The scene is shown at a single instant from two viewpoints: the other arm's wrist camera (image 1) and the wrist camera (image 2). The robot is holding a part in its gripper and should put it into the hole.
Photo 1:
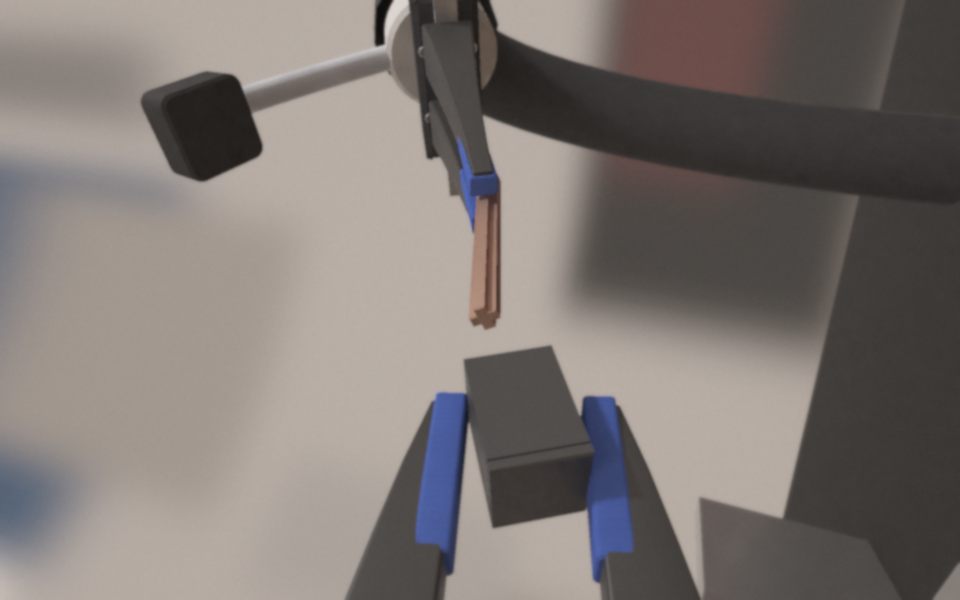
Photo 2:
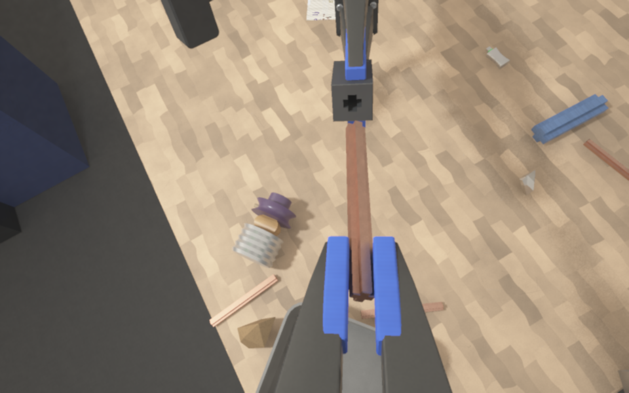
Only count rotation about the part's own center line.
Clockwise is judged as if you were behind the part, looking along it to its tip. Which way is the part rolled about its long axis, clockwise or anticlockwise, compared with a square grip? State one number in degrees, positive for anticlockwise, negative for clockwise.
-22
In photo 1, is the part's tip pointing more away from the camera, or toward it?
toward
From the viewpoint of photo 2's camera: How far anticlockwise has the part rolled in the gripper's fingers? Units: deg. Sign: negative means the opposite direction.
-22
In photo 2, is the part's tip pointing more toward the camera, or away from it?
away
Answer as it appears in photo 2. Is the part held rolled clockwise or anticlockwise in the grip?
clockwise
